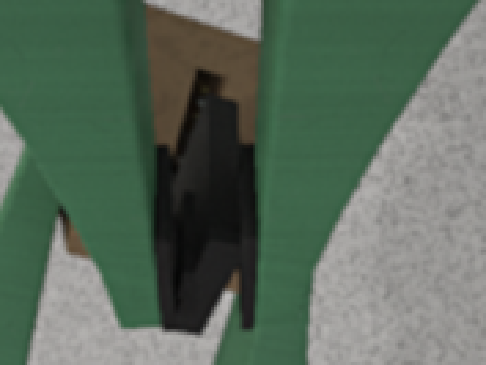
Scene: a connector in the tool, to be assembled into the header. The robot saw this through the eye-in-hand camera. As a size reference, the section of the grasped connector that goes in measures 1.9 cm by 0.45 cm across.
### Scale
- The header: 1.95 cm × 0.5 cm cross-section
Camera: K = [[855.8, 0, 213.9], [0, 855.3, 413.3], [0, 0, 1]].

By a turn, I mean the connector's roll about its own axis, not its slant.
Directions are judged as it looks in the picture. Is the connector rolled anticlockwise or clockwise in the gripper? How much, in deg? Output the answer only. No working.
Clockwise, 18°
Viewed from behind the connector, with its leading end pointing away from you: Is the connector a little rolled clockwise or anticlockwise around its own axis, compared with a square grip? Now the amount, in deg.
Clockwise, 18°
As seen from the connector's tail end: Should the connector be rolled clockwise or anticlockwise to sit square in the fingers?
Anticlockwise
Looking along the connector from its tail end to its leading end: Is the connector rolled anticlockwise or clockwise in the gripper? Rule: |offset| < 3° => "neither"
Clockwise
